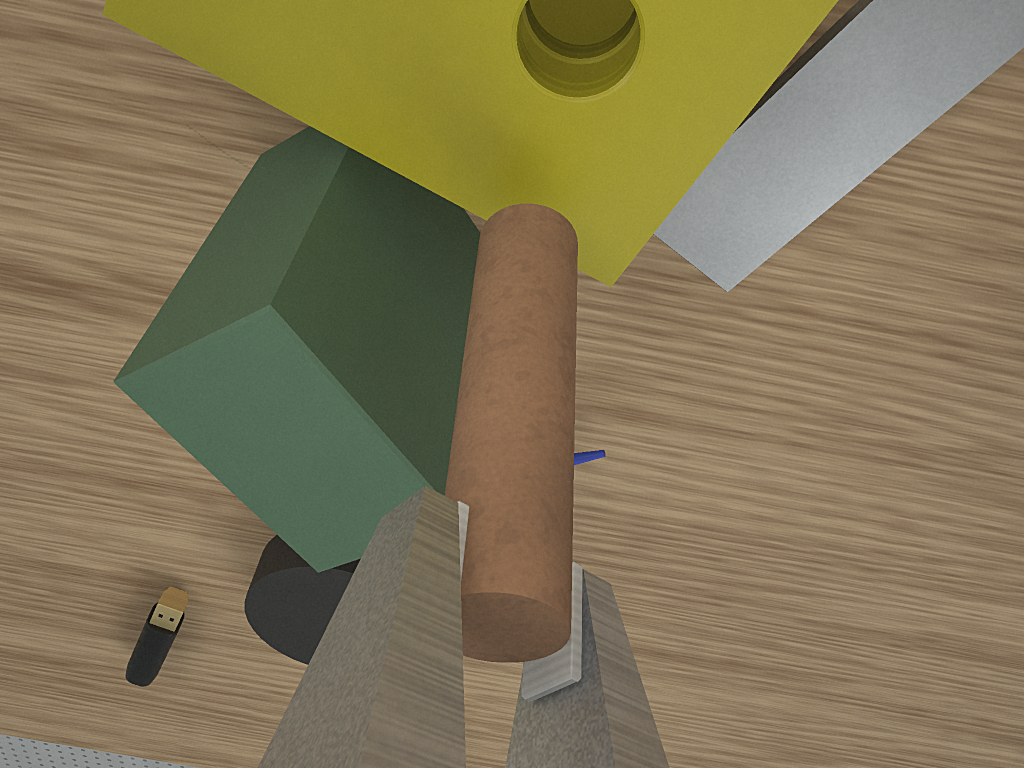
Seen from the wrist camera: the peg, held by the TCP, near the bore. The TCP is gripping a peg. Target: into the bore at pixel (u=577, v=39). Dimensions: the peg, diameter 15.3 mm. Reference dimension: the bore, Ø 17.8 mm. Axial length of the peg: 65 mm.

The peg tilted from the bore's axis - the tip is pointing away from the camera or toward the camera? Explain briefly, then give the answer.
If it were straight, the peg would be seen about 32° from end-on
It's seen about 38° from end-on
Its back end leans 38 - 32 = 6° away from the camera, so its tip points toward the camera
So: Toward
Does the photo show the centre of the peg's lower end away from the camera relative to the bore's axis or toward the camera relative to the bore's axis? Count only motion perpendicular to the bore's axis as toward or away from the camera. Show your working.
Tip at (528, 244), bore at (577, 39)
Gap along the axis ≈ 10.0 mm
Pushed straight in, it lands at (533, 211)
Its miss has a component of 175.4 px away from the camera
Scale that way ≈ 6.14 px/mm
Offset = 175.4 / 6.14 = 28.6 mm
So: Away
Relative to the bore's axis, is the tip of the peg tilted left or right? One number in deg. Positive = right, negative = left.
-2
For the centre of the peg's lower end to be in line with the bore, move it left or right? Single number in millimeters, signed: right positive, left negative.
3.4
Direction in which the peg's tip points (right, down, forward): [0.06, -0.73, 0.68]
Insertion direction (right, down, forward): [0.09, -0.65, 0.76]
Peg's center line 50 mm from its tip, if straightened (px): (494, 478)
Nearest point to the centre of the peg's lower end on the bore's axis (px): (575, 66)
